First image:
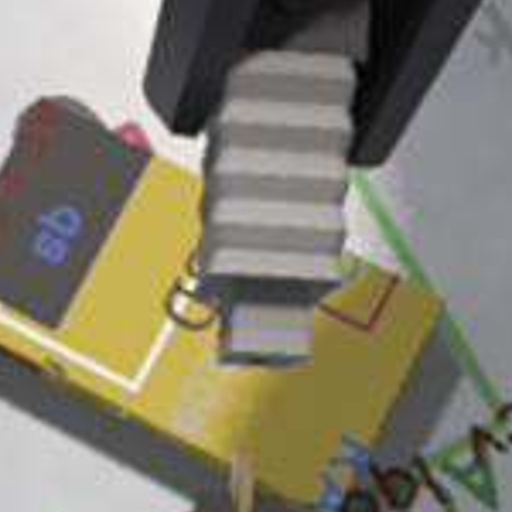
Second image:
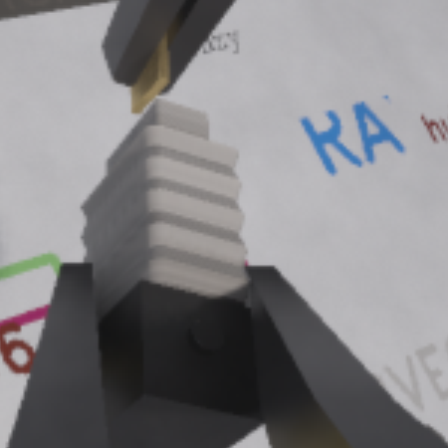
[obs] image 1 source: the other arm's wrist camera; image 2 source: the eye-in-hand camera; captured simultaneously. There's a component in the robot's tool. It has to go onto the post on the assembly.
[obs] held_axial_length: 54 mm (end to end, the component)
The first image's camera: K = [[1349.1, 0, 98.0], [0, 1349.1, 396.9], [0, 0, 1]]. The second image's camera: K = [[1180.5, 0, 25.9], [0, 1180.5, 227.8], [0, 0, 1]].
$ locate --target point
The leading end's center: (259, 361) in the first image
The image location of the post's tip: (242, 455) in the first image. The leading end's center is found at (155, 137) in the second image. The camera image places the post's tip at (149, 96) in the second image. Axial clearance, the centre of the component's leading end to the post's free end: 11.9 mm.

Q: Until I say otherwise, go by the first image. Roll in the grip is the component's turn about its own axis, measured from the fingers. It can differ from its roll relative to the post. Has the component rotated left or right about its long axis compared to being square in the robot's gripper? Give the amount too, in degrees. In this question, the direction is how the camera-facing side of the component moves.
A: Left, 24°
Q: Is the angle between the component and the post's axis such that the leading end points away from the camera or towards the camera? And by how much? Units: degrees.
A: Away, 2°
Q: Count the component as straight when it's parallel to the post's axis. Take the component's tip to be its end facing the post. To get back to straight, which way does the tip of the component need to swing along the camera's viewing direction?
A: Toward the camera
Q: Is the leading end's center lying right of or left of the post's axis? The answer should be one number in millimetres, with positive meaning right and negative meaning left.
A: +1.9
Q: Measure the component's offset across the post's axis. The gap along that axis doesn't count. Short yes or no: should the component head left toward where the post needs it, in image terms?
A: Yes
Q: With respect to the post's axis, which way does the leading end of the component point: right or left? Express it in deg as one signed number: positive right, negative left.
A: -1
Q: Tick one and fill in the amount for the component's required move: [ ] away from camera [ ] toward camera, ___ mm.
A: Away from camera, 3.7 mm
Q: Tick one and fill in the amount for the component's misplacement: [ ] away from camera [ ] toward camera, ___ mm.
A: Toward camera, 3.7 mm
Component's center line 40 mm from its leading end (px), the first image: (277, 51)
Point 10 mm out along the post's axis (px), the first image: (244, 378)
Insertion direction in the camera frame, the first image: [-0.04, 1.00, -0.09]
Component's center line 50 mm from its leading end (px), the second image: (166, 414)
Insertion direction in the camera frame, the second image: [0.03, -0.85, 0.53]
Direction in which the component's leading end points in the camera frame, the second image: [0.03, -0.82, 0.57]
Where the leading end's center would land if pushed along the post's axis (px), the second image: (153, 81)
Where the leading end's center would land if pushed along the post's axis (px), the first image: (257, 455)
